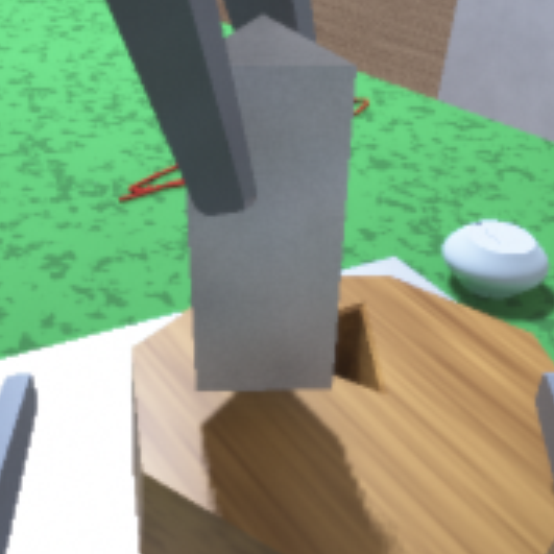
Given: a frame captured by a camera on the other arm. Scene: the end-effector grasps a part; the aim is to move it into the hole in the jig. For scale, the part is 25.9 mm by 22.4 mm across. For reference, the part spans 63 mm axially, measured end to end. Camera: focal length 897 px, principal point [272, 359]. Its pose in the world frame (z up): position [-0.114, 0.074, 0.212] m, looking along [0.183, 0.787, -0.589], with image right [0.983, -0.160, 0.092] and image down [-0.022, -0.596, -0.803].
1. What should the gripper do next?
Swing the part's top 4 degrees to the right and 4 degrees further from the camera, pivoting on its lower end. Turn it 30 degrees clockwise, as seen from its top. Move the part 13.1 mm to the right and 19.6 mm further from the camera. Then push it straight in.
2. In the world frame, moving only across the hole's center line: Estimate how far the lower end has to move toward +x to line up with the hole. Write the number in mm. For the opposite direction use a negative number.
17.7
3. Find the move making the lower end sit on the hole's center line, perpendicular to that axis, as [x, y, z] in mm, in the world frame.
[17.7, 15.5, 0.0]
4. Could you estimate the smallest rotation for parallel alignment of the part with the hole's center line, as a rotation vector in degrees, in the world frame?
[-2, 5, 0]
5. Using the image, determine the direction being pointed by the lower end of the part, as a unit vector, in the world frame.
[0.08, 0.04, -1.00]
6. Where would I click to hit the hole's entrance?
[329, 343]
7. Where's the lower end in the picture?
[262, 365]
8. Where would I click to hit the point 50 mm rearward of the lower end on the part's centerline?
[265, 126]
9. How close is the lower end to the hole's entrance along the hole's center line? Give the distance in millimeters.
6.2 mm
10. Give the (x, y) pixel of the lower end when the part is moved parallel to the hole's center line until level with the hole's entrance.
[260, 389]
